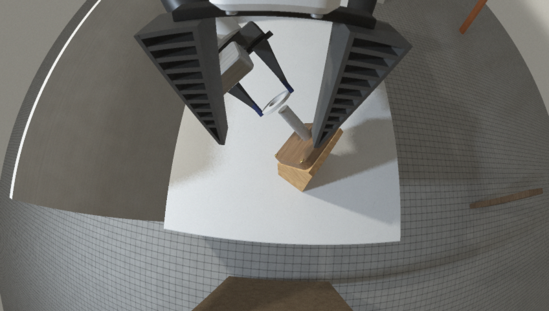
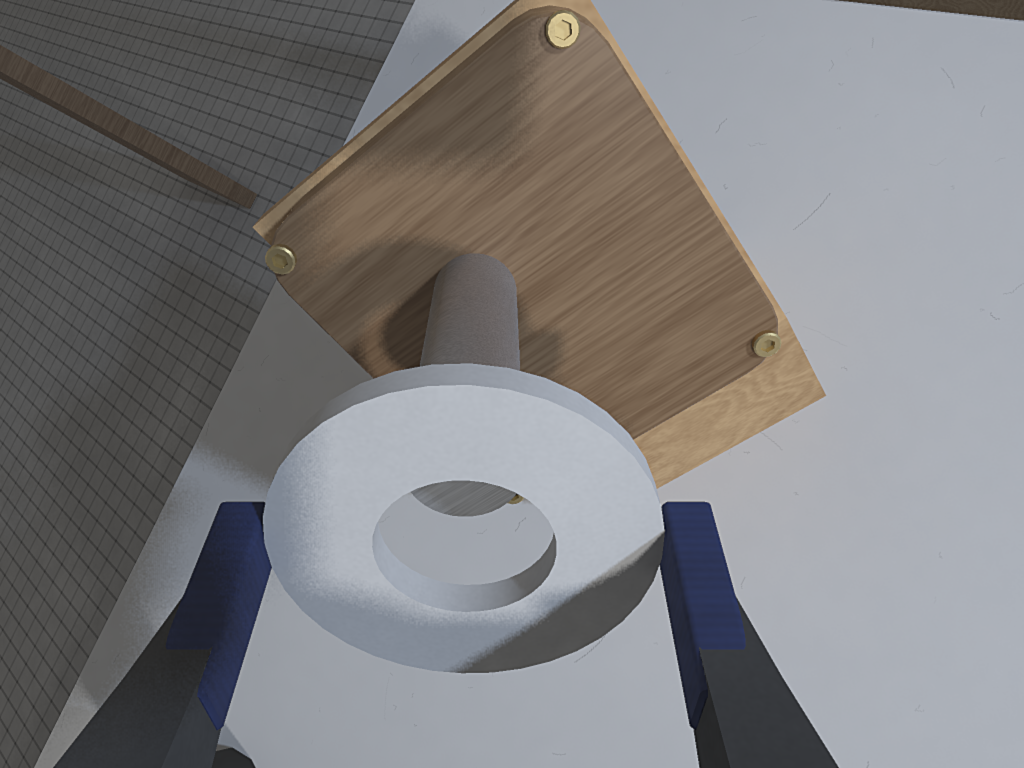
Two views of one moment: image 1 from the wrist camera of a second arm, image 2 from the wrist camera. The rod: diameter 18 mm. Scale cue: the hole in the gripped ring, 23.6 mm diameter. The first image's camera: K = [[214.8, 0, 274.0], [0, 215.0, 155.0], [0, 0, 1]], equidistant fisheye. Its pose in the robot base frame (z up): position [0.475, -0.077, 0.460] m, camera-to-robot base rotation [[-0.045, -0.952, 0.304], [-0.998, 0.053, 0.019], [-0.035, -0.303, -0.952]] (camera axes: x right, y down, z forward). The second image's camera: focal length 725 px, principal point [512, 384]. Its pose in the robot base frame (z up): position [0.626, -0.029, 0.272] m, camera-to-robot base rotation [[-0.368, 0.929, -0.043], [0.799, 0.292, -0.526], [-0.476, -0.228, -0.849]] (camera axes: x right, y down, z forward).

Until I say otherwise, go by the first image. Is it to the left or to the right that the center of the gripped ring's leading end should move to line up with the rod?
right

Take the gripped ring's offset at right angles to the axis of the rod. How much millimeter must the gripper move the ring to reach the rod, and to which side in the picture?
1 mm to the right

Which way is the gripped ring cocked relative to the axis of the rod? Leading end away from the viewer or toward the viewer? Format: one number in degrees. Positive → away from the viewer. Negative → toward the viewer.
-1

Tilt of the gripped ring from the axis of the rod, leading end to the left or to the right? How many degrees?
left, 1°

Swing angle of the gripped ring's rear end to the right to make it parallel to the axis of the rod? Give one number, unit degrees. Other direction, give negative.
-1
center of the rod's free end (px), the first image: [282, 108]
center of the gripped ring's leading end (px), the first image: [277, 103]
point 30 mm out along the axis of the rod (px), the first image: [269, 94]
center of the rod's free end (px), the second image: [463, 470]
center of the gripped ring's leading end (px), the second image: [466, 524]
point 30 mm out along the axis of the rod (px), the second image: [452, 640]
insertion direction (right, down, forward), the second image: [-0.01, -0.53, 0.85]
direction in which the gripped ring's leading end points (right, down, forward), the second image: [0.00, -0.55, 0.84]
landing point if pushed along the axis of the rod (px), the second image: [469, 471]
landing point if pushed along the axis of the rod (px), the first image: [282, 109]

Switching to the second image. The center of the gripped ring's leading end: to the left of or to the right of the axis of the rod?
right

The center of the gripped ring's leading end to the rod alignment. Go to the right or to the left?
left
